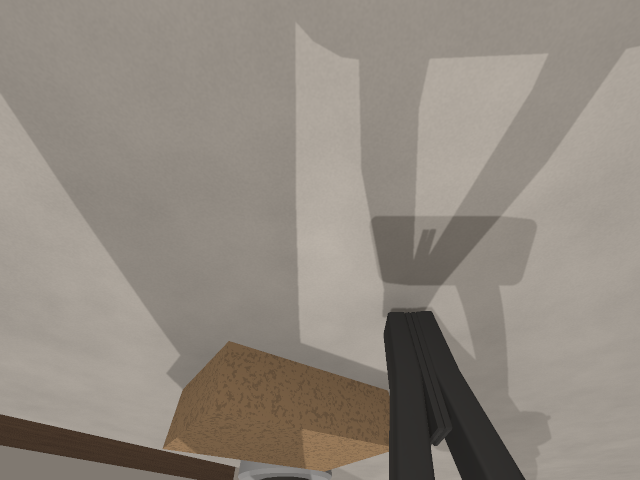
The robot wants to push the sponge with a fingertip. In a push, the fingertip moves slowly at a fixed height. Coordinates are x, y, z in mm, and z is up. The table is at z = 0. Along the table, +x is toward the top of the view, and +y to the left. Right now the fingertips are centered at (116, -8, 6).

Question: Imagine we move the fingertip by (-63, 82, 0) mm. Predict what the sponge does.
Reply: It slides, and turns counterclockwise by about 35° (seen from above).

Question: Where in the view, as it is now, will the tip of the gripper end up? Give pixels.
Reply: (237, 388)

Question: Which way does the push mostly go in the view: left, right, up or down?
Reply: left
